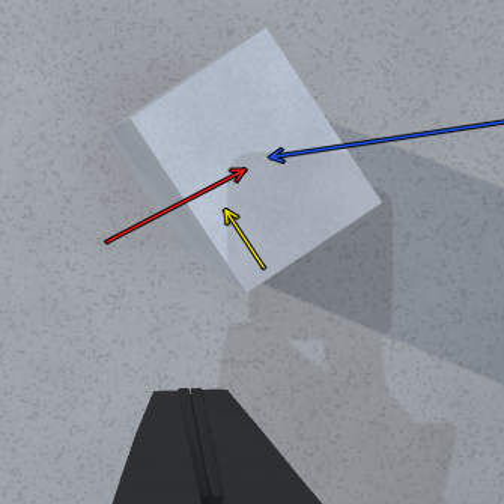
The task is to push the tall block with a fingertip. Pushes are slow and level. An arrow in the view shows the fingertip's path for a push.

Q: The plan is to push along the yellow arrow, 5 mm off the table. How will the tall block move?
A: It slides along with almost no turn.
